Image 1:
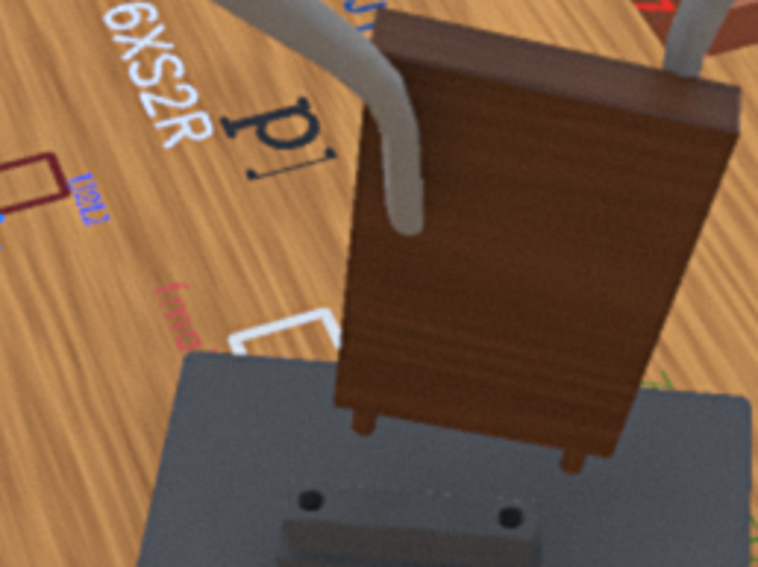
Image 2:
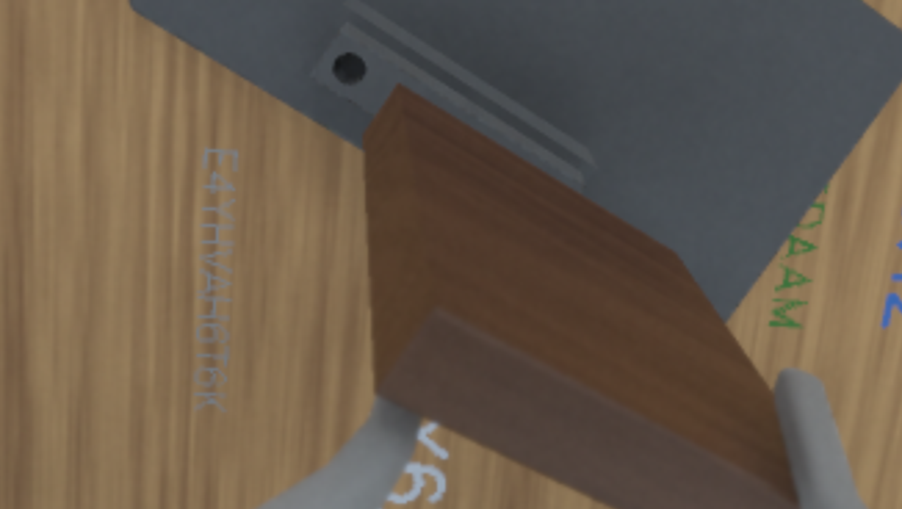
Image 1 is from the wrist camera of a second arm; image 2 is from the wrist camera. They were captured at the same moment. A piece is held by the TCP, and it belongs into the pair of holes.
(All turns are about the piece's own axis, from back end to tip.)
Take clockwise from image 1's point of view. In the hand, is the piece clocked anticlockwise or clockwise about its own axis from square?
Clockwise
